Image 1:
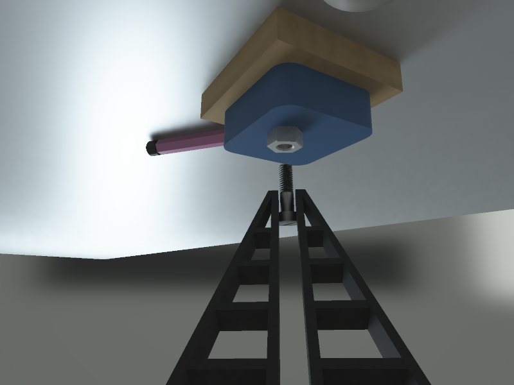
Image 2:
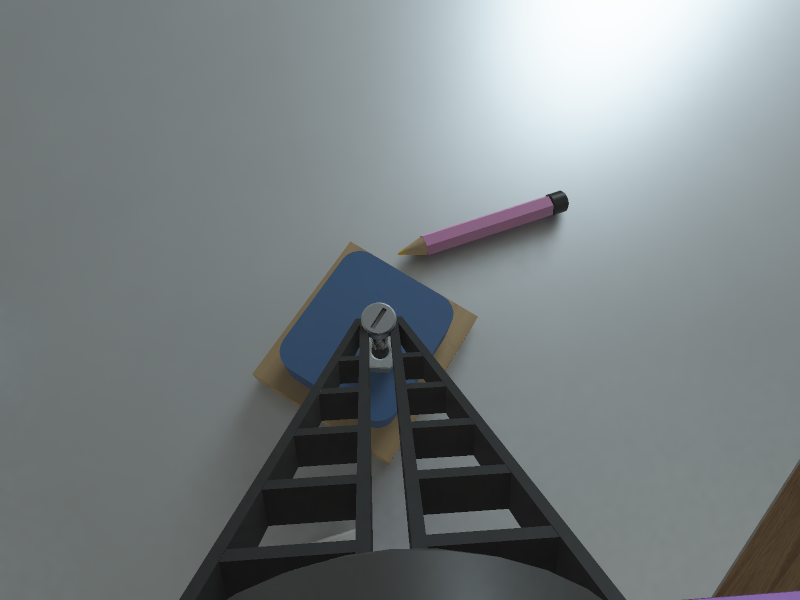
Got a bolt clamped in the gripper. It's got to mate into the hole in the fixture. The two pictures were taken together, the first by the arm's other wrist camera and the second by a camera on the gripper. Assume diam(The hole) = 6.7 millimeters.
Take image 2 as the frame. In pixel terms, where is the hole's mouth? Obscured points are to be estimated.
[380, 349]

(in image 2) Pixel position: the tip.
[380, 342]

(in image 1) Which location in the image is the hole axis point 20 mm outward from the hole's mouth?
[285, 191]

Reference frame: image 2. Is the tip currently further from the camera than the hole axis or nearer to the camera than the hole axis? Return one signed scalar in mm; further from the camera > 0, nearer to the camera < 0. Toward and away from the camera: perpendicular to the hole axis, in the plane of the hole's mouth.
0

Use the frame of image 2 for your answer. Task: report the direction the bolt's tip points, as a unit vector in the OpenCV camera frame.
[-0.02, 0.37, 0.93]

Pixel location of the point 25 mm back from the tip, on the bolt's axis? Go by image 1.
[287, 222]

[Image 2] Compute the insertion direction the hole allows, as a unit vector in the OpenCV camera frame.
[-0.05, 0.35, 0.93]

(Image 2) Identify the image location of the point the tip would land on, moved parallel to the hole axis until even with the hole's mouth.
[379, 349]

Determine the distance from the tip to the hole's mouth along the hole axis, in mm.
8 mm

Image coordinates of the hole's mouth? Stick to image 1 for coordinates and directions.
[285, 147]

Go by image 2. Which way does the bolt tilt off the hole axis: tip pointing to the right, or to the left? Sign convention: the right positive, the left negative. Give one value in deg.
2

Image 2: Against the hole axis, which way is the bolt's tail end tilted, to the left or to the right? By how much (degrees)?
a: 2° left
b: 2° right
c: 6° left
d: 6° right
a

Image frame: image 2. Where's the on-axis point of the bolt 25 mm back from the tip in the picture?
[378, 319]

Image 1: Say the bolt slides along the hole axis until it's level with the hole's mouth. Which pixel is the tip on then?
[285, 147]

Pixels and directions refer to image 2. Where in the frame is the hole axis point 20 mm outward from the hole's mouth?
[381, 334]

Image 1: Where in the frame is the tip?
[285, 165]
